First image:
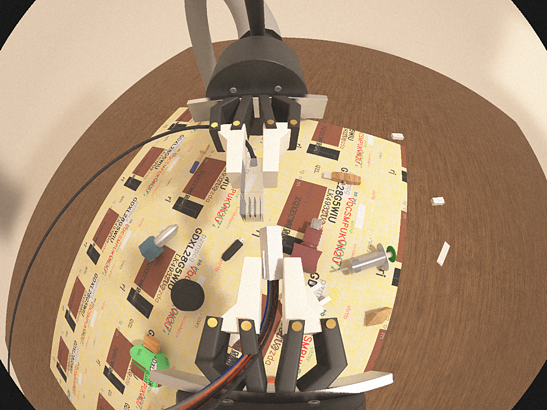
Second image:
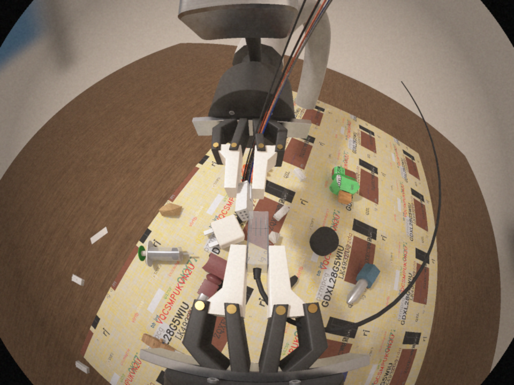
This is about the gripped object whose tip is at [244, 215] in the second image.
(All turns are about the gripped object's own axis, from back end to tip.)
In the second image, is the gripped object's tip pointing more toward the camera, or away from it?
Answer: toward

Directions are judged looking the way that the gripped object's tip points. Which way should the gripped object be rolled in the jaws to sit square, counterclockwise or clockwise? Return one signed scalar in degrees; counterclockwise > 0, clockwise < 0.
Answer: 22.7

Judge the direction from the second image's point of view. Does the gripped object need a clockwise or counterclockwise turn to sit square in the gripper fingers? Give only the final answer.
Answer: clockwise

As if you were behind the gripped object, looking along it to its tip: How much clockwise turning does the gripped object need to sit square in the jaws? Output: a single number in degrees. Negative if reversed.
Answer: -22.7

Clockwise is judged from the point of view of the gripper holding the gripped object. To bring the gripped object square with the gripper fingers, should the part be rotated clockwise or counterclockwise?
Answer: counterclockwise
